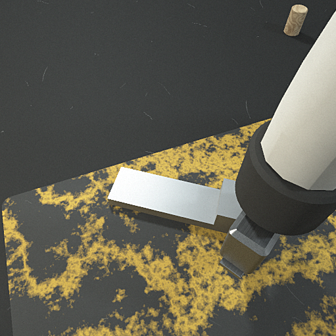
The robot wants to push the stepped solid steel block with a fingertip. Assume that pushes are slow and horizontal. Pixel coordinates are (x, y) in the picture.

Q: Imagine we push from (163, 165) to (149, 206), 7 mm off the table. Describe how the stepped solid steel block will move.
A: It slides, and turns counterclockwise by about 35° (seen from above).

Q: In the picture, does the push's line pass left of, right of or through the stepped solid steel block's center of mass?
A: Left of it

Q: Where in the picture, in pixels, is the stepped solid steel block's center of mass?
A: (192, 201)
